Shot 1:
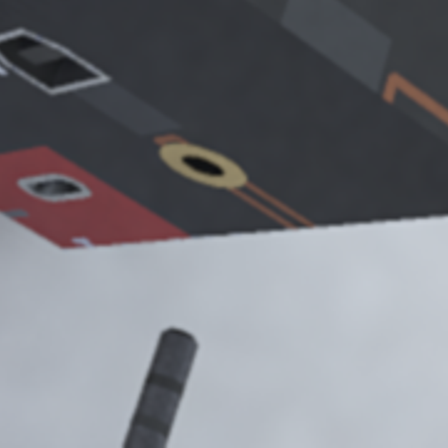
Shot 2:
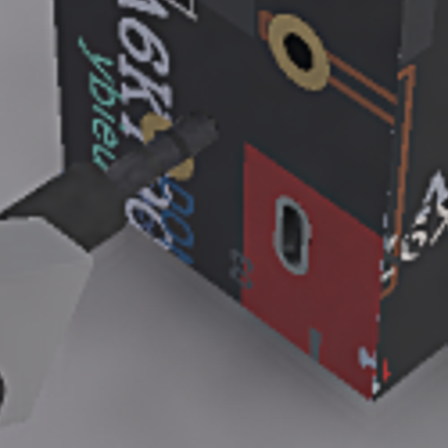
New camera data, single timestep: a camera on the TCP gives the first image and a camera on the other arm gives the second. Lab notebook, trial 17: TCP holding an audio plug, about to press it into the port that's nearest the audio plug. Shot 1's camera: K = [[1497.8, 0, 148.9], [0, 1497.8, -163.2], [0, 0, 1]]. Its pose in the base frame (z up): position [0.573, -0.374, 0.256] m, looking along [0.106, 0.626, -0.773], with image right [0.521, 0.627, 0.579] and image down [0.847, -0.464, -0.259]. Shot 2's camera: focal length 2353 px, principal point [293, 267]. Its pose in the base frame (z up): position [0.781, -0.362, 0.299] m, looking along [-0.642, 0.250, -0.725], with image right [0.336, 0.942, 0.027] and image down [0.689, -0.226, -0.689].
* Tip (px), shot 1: [181, 333]
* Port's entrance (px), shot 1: [203, 165]
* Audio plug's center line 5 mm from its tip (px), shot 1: [162, 389]
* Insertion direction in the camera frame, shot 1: [0.33, -0.79, 0.51]
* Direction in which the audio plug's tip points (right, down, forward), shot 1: [0.33, -0.79, 0.51]
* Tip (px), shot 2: [207, 123]
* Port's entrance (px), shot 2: [299, 51]
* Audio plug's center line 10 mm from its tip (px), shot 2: [131, 174]
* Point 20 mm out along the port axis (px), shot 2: [153, 149]
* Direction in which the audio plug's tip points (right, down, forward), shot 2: [0.70, -0.51, 0.51]
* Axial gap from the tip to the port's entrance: 15 mm
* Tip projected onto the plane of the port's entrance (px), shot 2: [317, 49]
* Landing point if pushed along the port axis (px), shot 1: [234, 176]

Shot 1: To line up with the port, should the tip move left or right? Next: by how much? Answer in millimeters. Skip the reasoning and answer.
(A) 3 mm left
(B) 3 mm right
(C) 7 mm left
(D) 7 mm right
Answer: A

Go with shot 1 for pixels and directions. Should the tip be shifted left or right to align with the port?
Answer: Left
